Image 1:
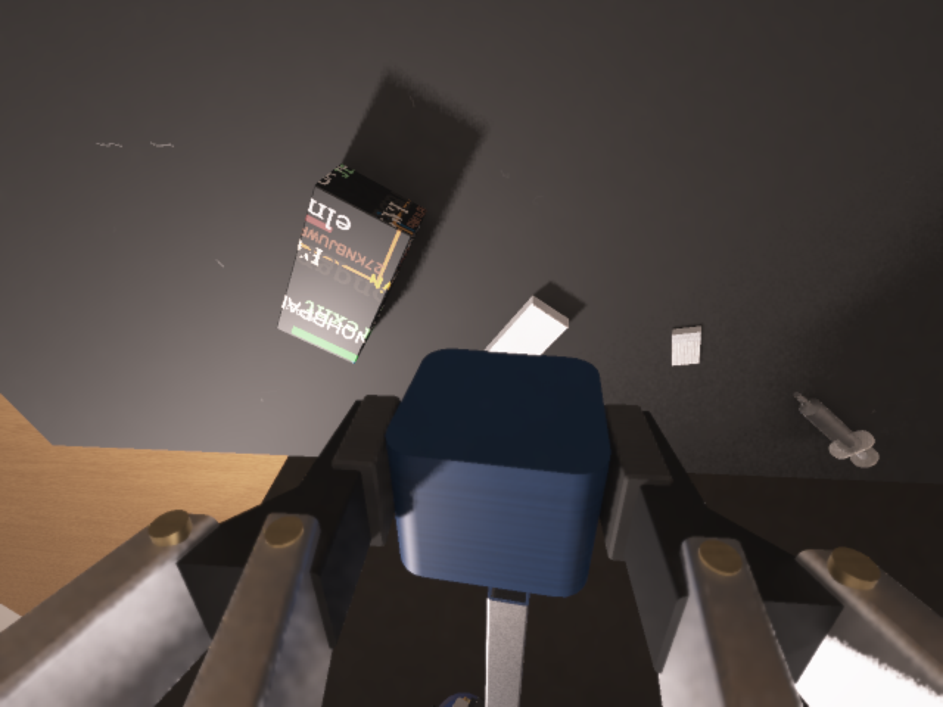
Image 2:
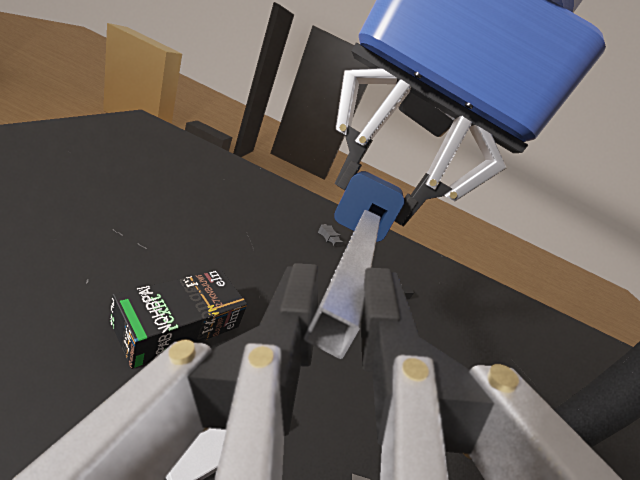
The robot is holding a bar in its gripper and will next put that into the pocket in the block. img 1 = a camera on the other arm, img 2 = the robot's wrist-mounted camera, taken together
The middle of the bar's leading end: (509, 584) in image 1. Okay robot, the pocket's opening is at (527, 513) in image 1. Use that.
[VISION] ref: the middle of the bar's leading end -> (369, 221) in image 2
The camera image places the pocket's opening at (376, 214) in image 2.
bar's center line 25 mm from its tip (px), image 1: (506, 640)
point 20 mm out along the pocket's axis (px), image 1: (522, 571)
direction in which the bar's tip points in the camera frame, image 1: [-0.01, -0.87, -0.50]
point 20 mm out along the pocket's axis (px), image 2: (374, 221)
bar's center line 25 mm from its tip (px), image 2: (365, 232)
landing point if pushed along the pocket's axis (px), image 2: (371, 212)
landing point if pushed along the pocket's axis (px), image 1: (513, 511)

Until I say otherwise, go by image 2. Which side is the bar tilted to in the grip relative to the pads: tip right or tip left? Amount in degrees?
8° right

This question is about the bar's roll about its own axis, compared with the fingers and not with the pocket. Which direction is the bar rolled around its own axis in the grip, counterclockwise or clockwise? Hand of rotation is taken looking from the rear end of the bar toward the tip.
clockwise

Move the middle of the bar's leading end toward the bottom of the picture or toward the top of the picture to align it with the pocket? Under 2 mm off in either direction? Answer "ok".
ok
